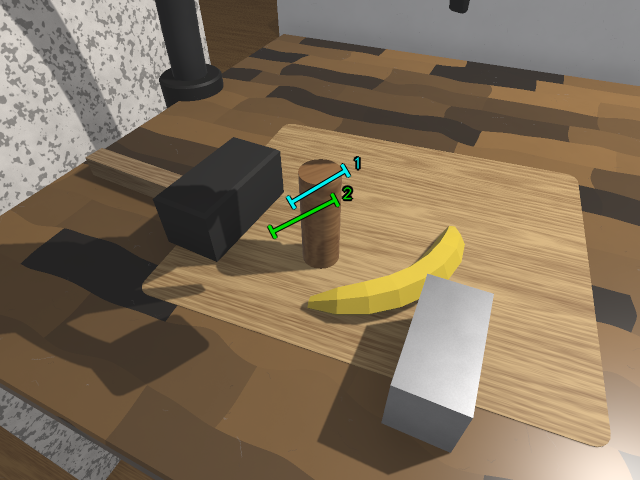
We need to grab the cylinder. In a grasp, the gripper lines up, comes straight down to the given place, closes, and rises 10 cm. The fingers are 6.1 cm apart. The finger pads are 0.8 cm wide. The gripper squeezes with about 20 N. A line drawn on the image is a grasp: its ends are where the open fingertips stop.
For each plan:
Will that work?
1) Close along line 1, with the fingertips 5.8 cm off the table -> No.
